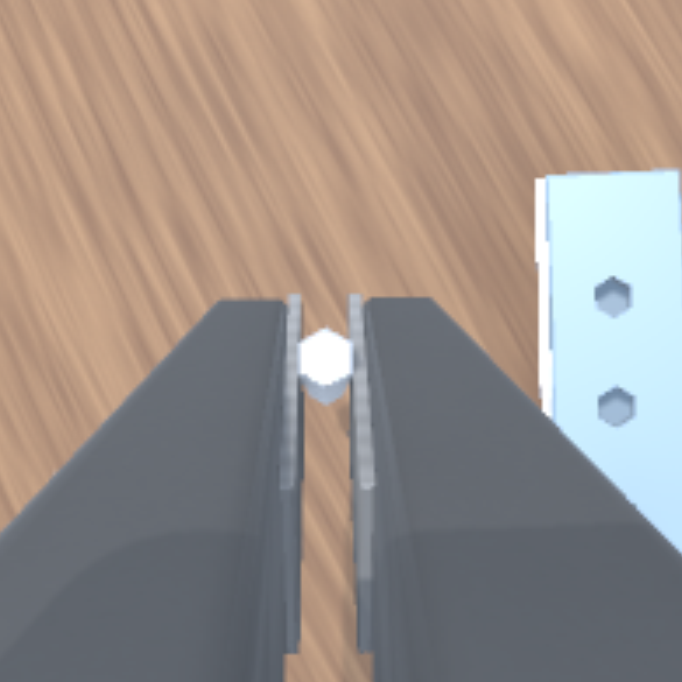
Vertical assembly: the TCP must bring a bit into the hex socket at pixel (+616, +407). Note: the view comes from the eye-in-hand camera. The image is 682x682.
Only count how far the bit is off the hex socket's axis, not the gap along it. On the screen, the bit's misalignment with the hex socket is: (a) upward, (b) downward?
(a) upward
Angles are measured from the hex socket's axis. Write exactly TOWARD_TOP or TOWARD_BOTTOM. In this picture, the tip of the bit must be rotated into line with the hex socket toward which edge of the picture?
TOWARD_TOP
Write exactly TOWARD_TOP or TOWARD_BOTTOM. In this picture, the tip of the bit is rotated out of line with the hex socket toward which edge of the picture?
TOWARD_BOTTOM
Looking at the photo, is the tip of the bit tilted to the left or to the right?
To the left.
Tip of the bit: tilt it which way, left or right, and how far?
10° to the right
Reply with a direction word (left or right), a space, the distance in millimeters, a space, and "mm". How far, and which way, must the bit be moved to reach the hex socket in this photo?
right 38.4 mm
